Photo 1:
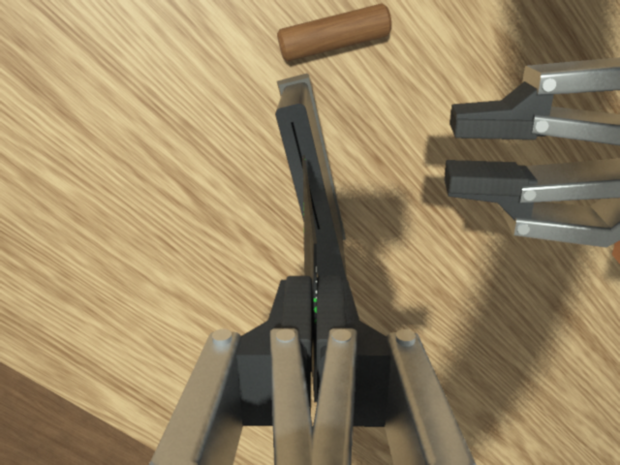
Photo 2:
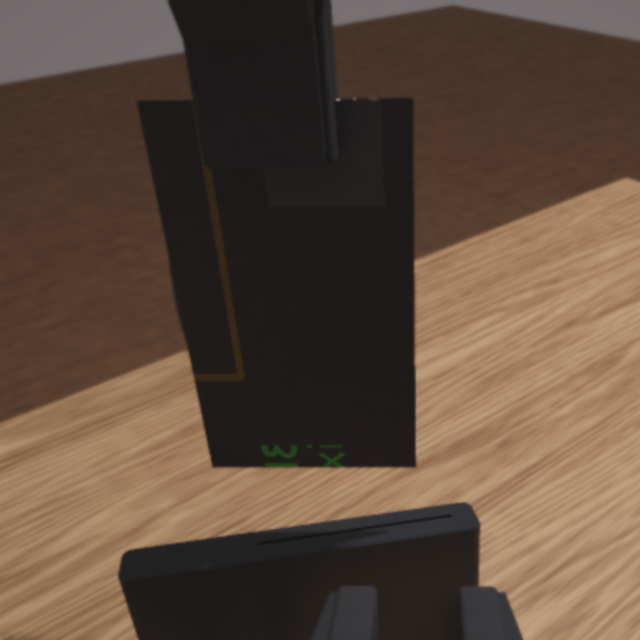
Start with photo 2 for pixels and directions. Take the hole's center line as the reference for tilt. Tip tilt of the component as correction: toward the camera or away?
As correction, the tip should be tilted 4° toward the camera.

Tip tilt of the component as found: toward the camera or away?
As found, the tip is tilted 4° away from the camera.

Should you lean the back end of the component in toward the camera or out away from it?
away

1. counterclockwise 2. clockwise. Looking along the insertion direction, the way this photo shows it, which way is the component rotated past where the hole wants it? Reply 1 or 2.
2

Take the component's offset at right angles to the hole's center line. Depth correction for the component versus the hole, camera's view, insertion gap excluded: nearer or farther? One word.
nearer

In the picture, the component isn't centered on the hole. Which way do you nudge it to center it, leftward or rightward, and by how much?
Rightward, 9.7 mm

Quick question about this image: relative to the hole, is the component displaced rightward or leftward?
It's displaced leftward.

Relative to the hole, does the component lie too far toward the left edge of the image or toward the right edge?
It lies too far toward the left edge.
